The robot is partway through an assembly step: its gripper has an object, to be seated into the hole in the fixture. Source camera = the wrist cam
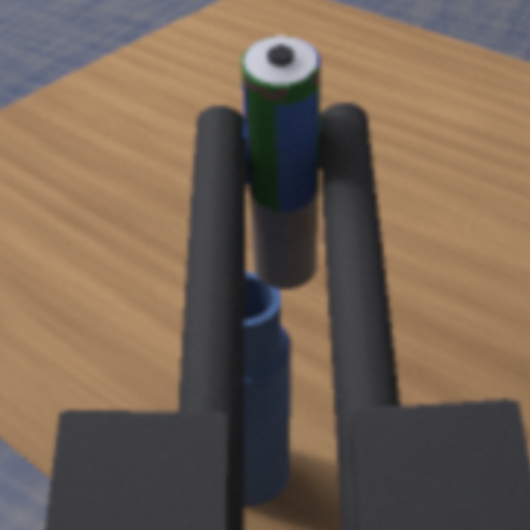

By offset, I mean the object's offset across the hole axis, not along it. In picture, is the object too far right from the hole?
Yes
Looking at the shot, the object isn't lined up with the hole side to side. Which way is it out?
Right
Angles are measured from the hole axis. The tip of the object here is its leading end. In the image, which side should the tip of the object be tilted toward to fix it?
Left
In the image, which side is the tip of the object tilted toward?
Right
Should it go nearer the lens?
No
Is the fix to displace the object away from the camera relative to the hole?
Yes
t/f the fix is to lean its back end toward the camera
false
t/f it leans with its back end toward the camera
true
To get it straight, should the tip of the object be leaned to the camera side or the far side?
Lean it 12° to the camera side.
